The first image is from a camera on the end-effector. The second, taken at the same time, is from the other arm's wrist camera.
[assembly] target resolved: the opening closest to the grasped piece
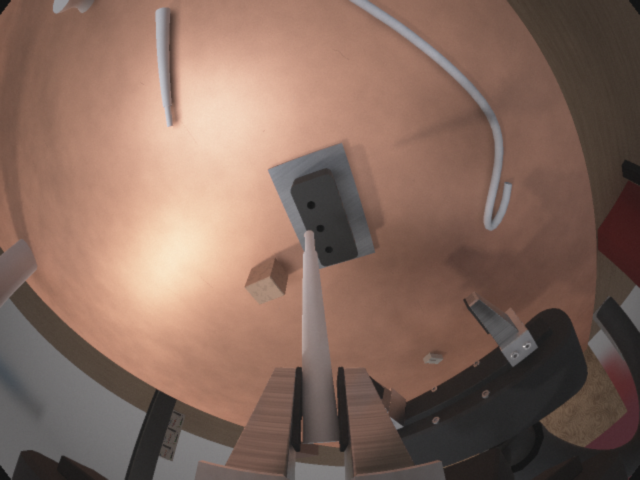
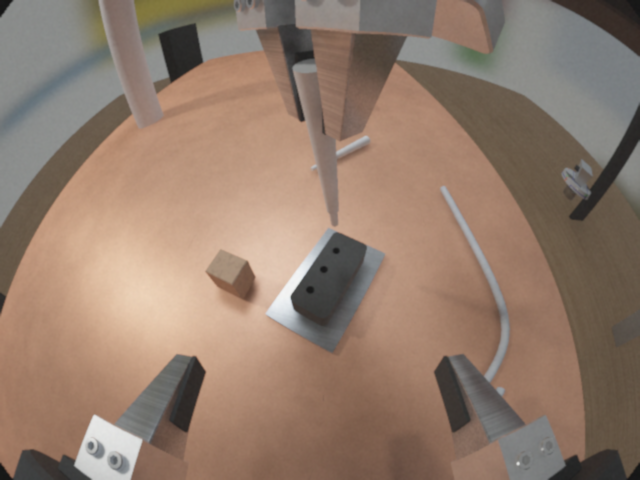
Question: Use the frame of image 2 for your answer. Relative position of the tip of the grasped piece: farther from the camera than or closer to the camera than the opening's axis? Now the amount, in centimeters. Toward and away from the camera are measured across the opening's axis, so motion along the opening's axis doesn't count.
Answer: 0.20 cm closer
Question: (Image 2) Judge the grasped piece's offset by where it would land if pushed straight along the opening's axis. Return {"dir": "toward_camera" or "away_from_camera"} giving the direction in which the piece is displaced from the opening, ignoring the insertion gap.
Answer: {"dir": "toward_camera"}
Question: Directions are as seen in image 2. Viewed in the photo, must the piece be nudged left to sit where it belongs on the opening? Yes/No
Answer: No
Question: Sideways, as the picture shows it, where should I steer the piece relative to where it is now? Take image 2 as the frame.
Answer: Further right
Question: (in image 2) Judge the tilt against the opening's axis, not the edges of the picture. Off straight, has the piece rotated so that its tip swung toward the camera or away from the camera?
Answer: Away from the camera
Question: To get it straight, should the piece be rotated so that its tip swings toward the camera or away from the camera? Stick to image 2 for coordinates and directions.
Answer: Toward the camera
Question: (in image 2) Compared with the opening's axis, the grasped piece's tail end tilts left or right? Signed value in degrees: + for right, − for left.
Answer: -5
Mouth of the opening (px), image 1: (311, 205)
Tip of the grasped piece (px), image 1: (309, 233)
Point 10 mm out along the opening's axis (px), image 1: (310, 212)
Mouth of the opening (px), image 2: (336, 250)
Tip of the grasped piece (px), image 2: (334, 223)
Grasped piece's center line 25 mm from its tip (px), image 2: (330, 194)
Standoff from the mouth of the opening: 2.80 cm
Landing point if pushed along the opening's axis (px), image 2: (332, 253)
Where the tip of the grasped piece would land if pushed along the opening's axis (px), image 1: (311, 210)
